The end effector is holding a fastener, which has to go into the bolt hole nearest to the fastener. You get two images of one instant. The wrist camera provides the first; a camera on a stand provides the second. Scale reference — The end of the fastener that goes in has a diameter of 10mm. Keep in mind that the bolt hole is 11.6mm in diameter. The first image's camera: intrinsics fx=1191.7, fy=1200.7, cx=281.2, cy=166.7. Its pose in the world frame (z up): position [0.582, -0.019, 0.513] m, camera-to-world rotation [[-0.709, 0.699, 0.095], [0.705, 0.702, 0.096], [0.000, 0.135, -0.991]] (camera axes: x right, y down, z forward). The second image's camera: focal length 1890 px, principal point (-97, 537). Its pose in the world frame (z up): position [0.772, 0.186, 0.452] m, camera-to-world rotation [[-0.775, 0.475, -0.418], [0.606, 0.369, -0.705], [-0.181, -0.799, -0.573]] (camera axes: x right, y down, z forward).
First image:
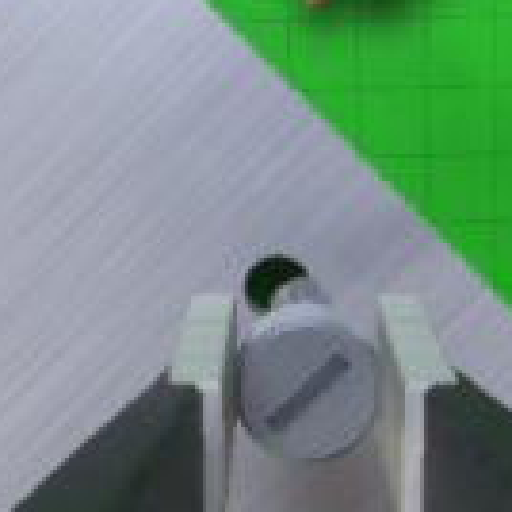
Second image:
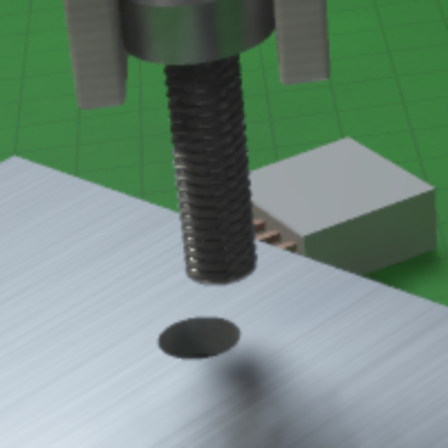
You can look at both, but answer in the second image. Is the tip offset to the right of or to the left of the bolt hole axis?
Right

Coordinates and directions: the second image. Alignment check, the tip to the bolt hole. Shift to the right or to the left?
Left

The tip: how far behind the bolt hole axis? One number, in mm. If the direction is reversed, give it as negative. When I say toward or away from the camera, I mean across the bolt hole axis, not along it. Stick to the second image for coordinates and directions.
-0.8

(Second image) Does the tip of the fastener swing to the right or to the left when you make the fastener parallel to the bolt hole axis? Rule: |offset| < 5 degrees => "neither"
neither

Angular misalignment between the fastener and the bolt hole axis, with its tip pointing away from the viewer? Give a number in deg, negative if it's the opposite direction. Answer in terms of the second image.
0
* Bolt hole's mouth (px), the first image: (277, 288)
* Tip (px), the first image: (302, 308)
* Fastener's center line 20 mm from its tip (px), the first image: (304, 343)
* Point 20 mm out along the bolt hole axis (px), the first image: (277, 319)
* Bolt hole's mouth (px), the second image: (199, 337)
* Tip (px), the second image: (221, 269)
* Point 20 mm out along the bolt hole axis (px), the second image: (185, 209)
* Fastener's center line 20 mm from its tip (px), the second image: (208, 133)
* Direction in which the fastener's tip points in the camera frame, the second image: [0.18, 0.80, 0.57]
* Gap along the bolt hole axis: 10.7 mm
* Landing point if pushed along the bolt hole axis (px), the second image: (228, 337)
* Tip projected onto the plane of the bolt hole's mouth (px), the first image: (301, 292)
